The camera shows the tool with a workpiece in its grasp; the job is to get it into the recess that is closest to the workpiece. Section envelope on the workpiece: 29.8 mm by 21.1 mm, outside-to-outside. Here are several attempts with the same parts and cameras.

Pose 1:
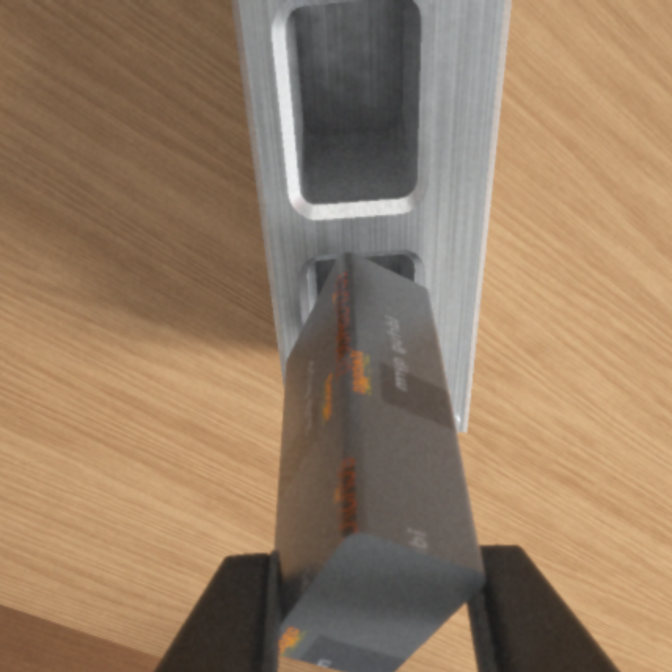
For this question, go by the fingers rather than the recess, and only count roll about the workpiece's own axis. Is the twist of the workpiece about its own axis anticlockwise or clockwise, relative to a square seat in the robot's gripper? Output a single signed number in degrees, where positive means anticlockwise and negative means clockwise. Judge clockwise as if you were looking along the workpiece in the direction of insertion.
-29
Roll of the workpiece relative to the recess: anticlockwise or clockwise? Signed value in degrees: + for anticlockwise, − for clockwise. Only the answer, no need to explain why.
-30
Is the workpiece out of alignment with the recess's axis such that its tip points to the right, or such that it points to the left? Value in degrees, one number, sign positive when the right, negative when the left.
0
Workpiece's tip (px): (355, 331)
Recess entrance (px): (362, 330)

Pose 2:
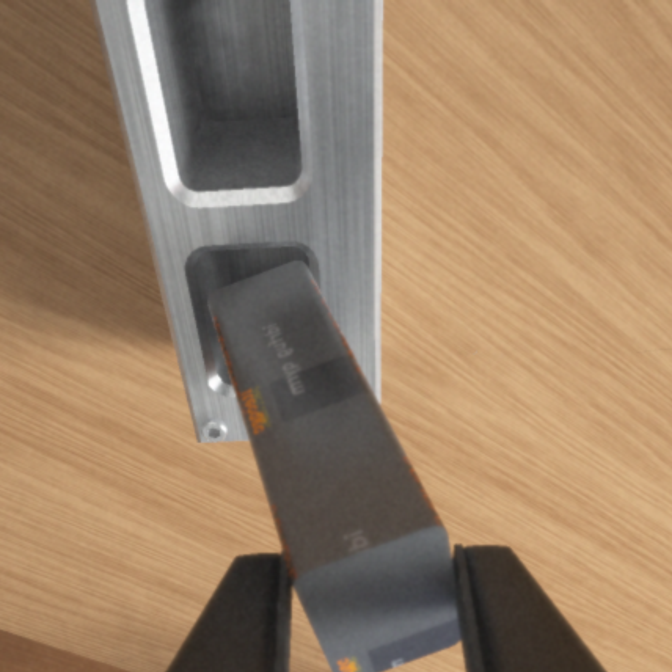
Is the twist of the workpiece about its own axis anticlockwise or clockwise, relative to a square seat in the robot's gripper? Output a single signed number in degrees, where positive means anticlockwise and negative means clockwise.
11
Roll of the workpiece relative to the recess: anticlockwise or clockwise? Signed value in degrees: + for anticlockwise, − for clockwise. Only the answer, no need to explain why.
11
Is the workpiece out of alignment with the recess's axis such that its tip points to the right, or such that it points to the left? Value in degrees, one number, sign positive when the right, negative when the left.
-15
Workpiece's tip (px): (275, 339)
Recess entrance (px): (259, 326)
